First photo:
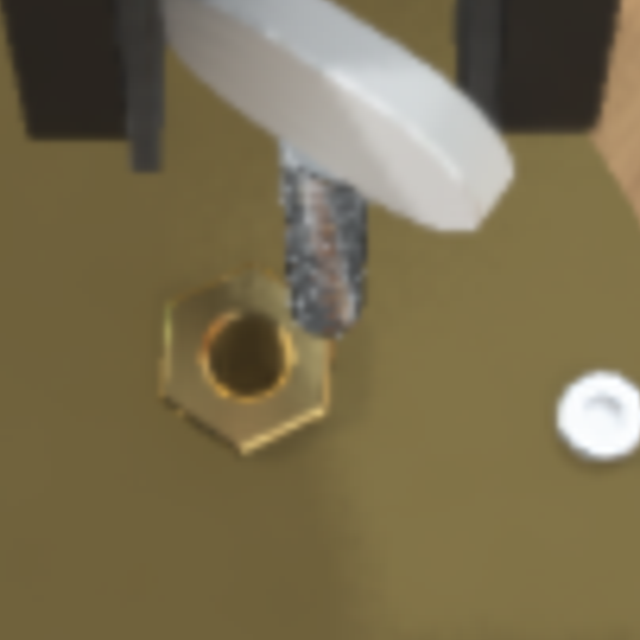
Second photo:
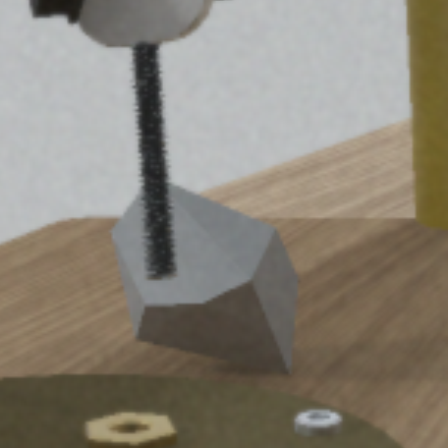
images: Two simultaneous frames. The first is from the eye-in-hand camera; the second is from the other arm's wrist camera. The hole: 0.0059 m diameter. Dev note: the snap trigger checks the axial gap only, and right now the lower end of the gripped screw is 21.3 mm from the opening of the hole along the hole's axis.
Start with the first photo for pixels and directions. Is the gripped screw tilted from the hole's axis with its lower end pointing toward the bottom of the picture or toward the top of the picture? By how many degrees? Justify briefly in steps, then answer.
Lower end at x=325, y=303
30 mm back along its center line: x=326, y=150
If it were straight, that would be at x=332, y=195
The difference has a component of 45.4 px toward the top of the picture
At about 18.44 px/mm, that's 45.4 / 18.44 = 2.5 mm
Its top leans asin(2.5 / 30) = 5° that way, so its lower end points toward the bottom of the picture
Final answer: 5° down
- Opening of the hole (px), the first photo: x=247, y=355
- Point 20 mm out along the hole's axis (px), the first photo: x=240, y=304
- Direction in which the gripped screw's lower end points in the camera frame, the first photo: [0.05, 0.33, 0.94]
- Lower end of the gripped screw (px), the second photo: x=161, y=277
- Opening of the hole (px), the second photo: x=129, y=425
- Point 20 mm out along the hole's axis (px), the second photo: x=122, y=290
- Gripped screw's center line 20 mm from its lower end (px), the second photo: x=151, y=133
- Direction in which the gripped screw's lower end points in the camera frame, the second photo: [0.10, 0.97, 0.20]
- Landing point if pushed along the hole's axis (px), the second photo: x=168, y=422
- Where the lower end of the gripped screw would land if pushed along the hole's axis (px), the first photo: x=322, y=357
